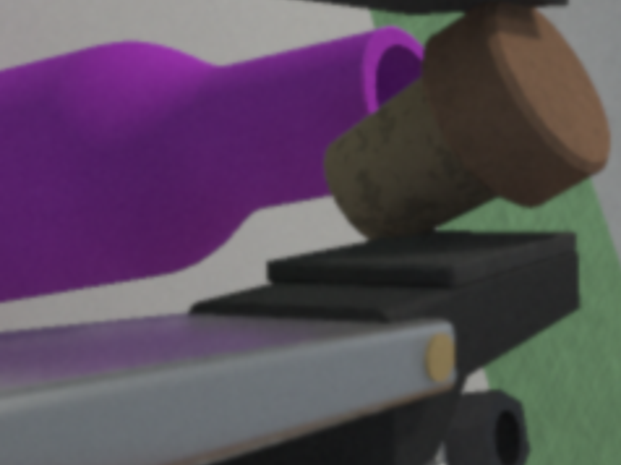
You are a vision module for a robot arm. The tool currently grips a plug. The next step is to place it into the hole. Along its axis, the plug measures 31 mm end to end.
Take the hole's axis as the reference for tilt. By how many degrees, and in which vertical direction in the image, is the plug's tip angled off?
18° down

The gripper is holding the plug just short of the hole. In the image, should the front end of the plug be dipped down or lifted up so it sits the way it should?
up

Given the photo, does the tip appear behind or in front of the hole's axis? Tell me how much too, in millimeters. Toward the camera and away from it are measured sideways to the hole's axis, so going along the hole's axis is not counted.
in front, 25.0 mm

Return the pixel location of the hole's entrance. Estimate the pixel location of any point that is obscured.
(409, 102)

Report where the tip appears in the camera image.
(370, 192)

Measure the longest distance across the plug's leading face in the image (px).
125 px

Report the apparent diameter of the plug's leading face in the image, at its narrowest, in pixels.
66 px

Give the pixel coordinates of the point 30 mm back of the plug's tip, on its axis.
(549, 82)

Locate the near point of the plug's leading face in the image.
(335, 202)

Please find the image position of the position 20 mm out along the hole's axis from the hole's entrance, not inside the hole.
(523, 78)

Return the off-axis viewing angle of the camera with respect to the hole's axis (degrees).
60°

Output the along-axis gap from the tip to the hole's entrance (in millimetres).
5.8 mm

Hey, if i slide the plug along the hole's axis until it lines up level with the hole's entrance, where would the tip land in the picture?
(333, 199)
